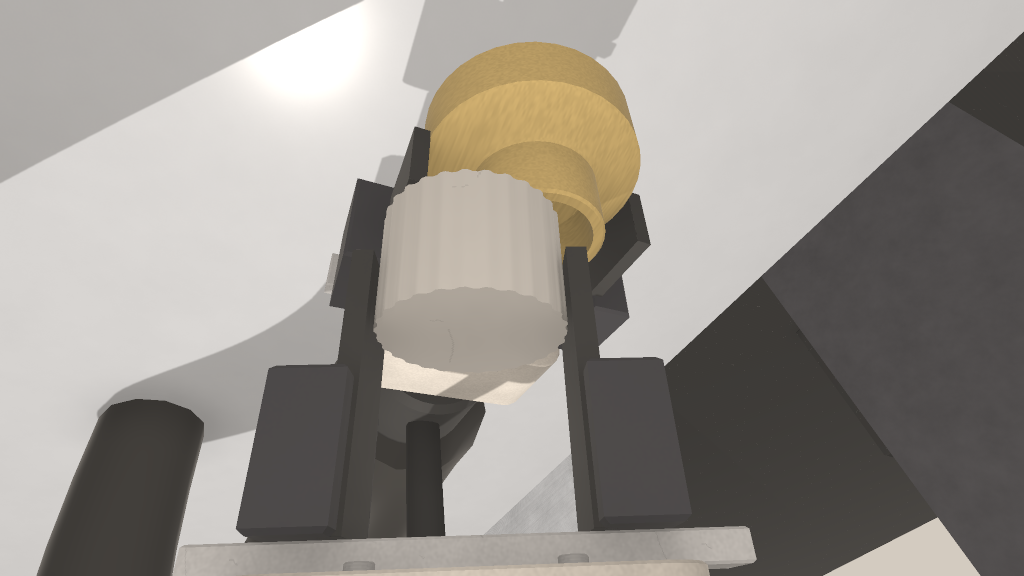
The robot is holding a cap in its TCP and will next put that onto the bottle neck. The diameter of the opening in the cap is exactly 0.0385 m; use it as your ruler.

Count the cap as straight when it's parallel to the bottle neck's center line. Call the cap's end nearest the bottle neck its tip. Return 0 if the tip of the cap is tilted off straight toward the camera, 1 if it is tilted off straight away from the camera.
0
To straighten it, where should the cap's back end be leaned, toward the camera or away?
It should be leaned toward the camera.
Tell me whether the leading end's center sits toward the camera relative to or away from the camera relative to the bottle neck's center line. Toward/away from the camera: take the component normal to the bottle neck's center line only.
toward
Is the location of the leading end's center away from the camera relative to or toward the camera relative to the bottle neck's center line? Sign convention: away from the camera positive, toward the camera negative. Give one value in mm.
-10
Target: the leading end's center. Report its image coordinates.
[472, 228]
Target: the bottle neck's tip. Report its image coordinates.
[537, 241]
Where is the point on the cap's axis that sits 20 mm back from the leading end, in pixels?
[472, 296]
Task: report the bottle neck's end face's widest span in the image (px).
131
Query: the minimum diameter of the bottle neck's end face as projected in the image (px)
88
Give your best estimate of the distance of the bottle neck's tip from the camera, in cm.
15.3 cm
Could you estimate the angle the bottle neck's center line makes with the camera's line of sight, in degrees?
48
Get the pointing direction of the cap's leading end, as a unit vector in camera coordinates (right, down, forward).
[-0.03, -0.86, 0.51]
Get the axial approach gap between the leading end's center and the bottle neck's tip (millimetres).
3
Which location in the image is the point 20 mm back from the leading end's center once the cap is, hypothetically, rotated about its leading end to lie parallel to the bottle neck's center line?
[472, 291]
